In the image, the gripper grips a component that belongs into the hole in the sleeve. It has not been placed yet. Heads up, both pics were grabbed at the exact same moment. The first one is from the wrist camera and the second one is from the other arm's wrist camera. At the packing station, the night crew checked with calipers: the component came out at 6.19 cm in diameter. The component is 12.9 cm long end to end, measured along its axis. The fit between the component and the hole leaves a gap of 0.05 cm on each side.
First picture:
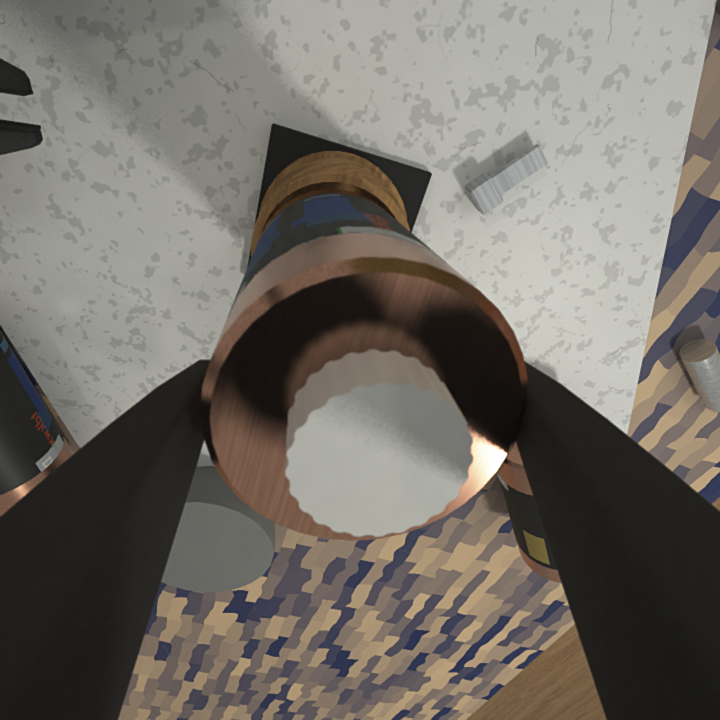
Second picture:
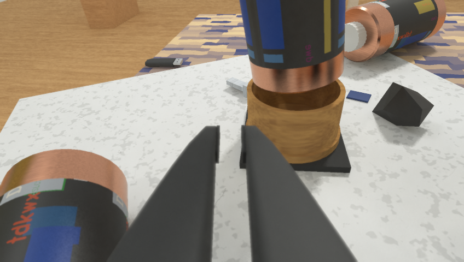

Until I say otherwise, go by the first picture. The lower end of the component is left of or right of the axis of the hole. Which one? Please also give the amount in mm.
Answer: left, 0.2 mm

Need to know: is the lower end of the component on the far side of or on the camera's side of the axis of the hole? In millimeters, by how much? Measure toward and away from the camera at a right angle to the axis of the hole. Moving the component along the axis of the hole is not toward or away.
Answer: far side, 0.4 mm

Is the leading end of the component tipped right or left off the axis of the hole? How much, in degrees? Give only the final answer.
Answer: left, 4°

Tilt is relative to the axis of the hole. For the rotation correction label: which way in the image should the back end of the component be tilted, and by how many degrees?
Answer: Left, 4°

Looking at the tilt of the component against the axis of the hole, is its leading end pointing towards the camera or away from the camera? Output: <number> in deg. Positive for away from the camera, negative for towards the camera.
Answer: 7

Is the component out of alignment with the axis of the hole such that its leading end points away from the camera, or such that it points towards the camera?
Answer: away
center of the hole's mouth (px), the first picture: [332, 258]
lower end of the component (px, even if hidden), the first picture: [332, 267]
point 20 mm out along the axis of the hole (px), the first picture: [332, 275]
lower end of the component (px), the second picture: [296, 73]
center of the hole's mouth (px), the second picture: [294, 86]
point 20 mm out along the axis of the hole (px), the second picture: [296, 60]
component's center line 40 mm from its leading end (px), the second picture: [292, 15]
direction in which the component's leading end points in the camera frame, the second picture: [0.19, 0.82, 0.54]
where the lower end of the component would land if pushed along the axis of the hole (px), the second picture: [295, 86]
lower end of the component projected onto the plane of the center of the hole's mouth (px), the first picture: [332, 259]

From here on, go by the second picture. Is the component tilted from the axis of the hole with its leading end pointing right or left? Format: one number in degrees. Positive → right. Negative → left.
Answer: 8

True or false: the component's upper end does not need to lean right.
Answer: false

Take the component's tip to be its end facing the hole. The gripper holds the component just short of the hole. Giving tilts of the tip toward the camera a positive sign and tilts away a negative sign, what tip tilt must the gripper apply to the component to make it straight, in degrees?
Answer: -2°

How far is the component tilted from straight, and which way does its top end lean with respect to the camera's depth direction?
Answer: 2 degrees, top end away from the camera

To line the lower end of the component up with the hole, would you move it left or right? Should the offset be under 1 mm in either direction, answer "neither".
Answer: neither
